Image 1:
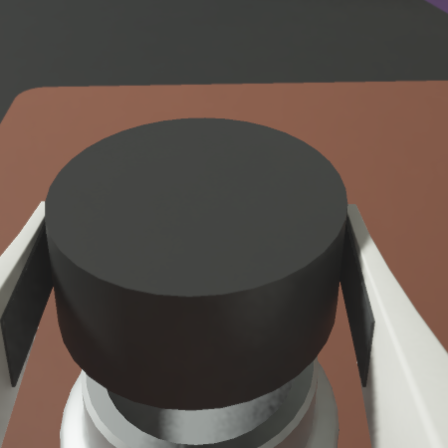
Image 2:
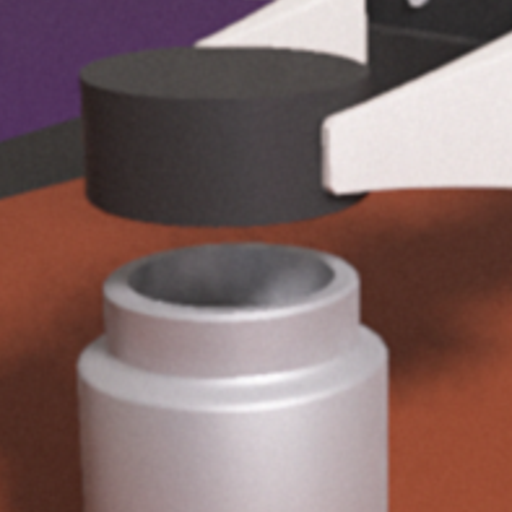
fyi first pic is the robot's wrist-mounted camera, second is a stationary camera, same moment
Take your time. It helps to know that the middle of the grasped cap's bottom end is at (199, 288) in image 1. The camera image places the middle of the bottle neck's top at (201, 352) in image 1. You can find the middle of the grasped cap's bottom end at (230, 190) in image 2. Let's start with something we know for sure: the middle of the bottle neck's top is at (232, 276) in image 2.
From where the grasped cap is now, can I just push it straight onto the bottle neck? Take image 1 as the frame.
Yes. It's lined up and straight, so guide it straight on.
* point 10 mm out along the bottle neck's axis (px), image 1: (201, 319)
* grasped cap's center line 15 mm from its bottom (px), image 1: (199, 230)
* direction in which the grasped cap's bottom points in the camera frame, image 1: [-0.03, 0.92, 0.40]
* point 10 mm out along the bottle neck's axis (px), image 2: (230, 230)
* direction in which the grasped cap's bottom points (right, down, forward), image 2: [-0.03, 0.96, 0.26]
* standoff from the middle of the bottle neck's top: 18.7 mm
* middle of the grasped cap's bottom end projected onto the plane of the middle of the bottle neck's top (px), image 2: (232, 276)
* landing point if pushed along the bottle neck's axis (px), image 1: (200, 352)
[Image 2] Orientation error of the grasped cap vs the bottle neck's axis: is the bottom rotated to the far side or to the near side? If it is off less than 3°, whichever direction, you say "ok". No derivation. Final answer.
ok
